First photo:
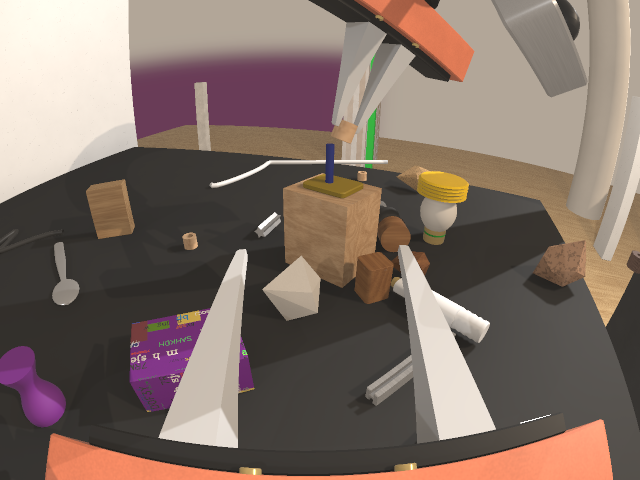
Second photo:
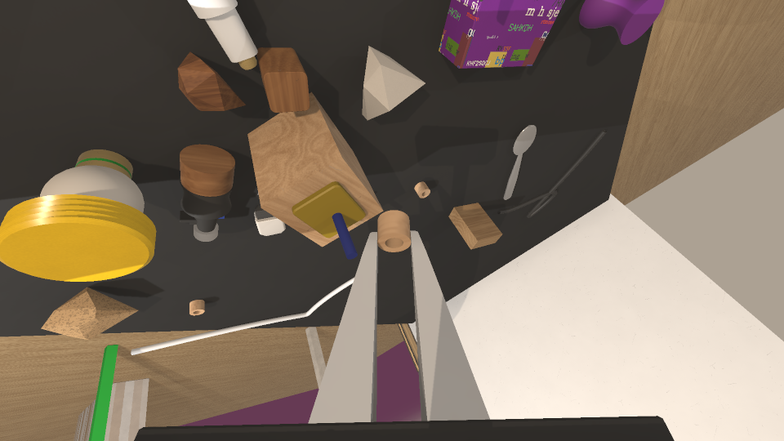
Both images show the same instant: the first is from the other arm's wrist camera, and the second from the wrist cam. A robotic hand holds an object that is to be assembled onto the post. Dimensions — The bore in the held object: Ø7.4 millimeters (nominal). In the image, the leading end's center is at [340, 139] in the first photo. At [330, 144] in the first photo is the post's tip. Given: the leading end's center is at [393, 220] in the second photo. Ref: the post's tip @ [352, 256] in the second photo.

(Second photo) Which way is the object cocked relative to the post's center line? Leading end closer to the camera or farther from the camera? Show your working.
If it were straight, the object would be seen about 57° from end-on
It's seen about 51° from end-on
Its rear end leans 57 - 51 = 6° closer to the camera, so its leading end points farther from the camera
Answer: farther

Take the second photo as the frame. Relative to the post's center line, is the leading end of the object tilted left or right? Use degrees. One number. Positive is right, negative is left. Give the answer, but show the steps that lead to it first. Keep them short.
Leading end at [393, 220]
10 mm back along its center line: [394, 239]
If it were straight, that would be at [403, 238]
The difference has a component of 8.7 px left
At about 2.44 px/mm, that's 8.7 / 2.44 = 3.6 mm
Its rear end leans asin(3.6 / 10) = 21° that way, so its leading end points right
Answer: 21

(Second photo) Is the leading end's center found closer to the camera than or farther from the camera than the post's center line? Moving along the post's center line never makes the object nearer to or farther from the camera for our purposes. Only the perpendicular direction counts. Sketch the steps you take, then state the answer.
The second photo: leading end at [393, 220], post at [352, 256]
The first photo: leading end at [340, 139], post at [330, 144]
Let g be the gap along the axis, d the offset away from the second photo's camera, and s the offset to the right in the second photo
s ≈ 25.3 mm
In the second photo it looks -8.0 mm out along the axis: 0.87 g + 0.49 d - 0.05 s = -8.0
In the first photo it looks 6.2 mm across the axis (right is positive): -0.68 d - 0.74 s = 6.2
Solving: g = 12.9 mm, d = -36.6 mm
Answer: closer
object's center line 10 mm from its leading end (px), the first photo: [346, 125]
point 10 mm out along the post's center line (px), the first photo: [330, 131]
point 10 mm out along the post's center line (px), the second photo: [357, 271]
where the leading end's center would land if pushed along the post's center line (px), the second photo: [382, 199]
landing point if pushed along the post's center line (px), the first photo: [339, 159]
